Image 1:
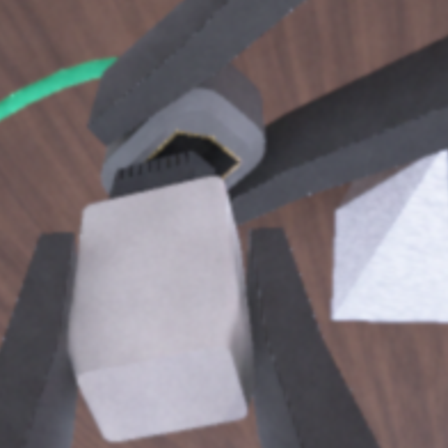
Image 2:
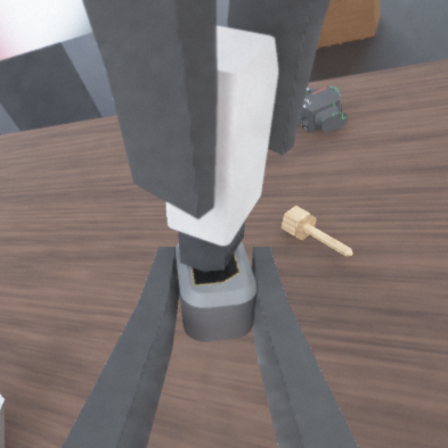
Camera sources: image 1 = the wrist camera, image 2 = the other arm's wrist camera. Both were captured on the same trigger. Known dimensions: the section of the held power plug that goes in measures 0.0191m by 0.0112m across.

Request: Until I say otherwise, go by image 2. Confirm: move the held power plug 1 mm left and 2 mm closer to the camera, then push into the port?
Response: Not yet. Tilt the held power plug's tail end 6° farther from the camera, pivoting on its tip. Roll it 34° counterclockwise, as seen from its tail end. Then make that move, and slide it straight in.
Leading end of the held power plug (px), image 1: [163, 186]
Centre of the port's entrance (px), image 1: [176, 176]
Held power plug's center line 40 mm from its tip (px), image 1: [163, 344]
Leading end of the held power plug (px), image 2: [215, 247]
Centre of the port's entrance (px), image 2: [212, 257]
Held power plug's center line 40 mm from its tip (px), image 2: [220, 101]
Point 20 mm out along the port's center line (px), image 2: [212, 192]
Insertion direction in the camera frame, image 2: [-0.01, 0.74, 0.67]
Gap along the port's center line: 2 mm
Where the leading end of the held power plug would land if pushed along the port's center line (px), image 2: [215, 252]
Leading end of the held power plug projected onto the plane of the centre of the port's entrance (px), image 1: [163, 180]

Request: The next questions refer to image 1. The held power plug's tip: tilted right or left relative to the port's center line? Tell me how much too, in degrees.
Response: Left, 3°

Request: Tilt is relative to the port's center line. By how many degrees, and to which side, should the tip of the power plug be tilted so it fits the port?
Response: 3° to the right
